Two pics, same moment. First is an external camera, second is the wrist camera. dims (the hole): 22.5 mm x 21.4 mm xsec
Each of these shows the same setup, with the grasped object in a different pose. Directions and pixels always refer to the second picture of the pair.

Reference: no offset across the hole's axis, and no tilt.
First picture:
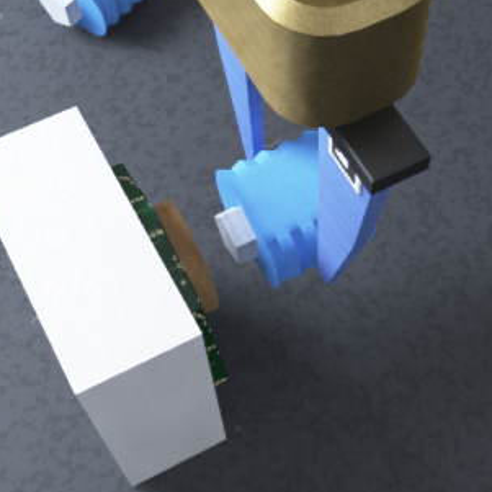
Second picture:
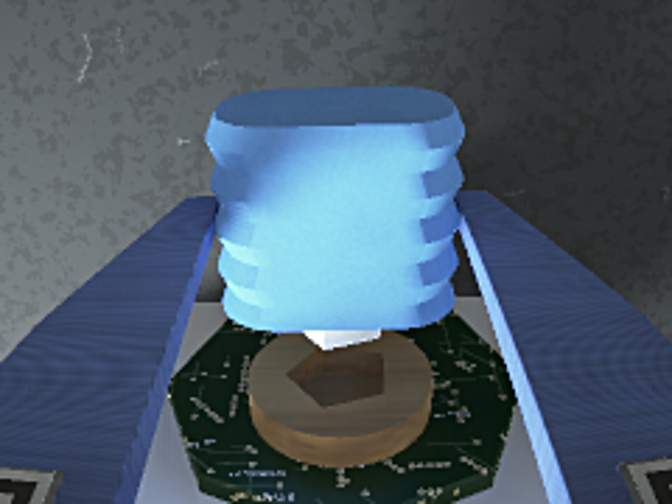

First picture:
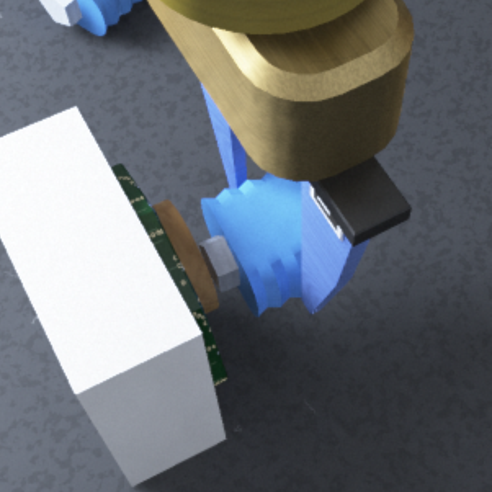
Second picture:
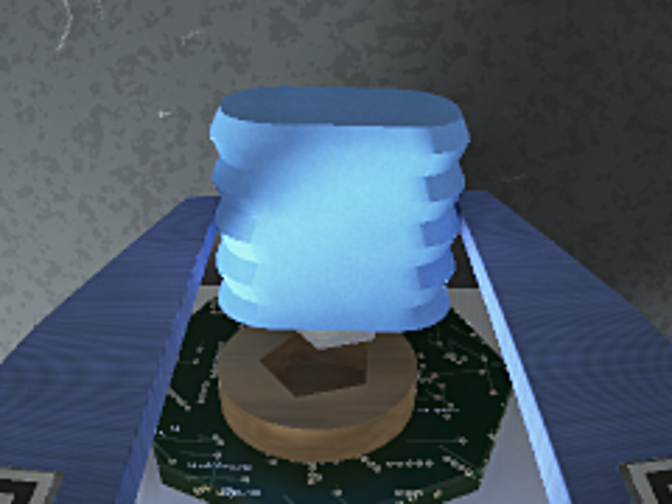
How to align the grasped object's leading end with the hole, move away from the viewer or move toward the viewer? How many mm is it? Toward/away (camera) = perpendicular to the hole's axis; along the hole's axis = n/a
toward, 7.1 mm
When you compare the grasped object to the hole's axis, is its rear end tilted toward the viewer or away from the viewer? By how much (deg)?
0 degrees
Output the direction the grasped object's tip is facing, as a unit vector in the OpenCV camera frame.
[-0.01, 0.90, 0.44]
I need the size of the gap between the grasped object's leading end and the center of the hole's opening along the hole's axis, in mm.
4.5 mm
